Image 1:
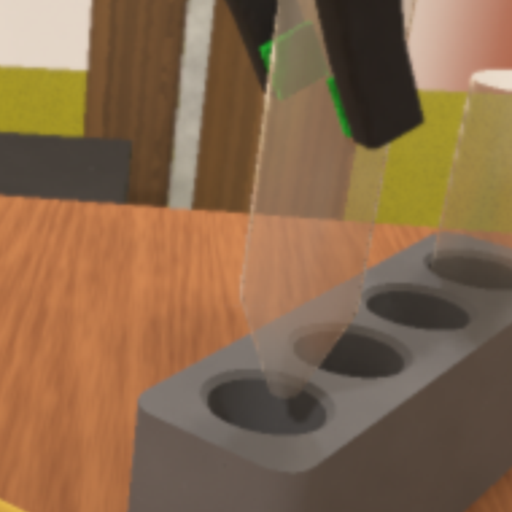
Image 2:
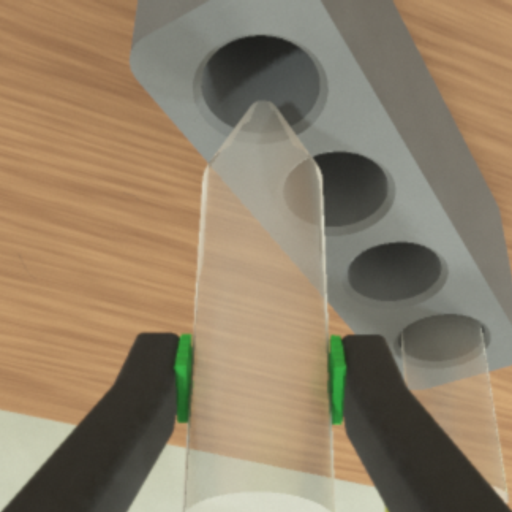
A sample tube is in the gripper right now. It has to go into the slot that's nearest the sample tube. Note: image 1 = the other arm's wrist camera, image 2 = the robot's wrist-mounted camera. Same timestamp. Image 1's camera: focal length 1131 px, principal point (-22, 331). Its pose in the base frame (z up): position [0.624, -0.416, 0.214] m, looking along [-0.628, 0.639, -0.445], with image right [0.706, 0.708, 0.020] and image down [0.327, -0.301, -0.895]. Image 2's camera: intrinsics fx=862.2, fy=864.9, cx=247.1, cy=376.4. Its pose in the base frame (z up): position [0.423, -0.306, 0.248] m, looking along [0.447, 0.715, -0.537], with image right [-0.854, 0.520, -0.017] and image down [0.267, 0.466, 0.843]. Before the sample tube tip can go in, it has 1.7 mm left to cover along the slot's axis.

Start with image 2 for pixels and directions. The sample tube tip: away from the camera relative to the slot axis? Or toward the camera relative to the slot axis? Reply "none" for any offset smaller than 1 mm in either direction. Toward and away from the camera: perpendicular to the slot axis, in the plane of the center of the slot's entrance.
away

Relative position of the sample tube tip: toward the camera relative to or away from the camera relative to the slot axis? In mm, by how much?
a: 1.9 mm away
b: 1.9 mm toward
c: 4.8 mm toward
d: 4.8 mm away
d

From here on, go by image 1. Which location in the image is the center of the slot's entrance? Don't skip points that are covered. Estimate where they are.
(267, 400)

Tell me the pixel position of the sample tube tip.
(283, 391)

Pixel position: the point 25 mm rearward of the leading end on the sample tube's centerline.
(297, 304)

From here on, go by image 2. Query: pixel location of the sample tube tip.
(263, 111)

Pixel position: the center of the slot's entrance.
(260, 92)

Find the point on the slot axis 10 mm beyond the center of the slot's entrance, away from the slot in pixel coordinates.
(260, 119)

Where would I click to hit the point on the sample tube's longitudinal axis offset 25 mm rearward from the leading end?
(262, 181)

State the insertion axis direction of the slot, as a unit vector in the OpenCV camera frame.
[0.02, -0.84, 0.54]

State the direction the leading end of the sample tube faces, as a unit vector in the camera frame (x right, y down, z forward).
[0.02, -0.84, 0.54]

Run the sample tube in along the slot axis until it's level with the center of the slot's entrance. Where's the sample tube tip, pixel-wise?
(263, 107)

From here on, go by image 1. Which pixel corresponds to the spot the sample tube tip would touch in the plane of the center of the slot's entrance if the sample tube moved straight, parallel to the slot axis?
(282, 397)

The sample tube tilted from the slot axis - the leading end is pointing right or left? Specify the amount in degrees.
0.0°
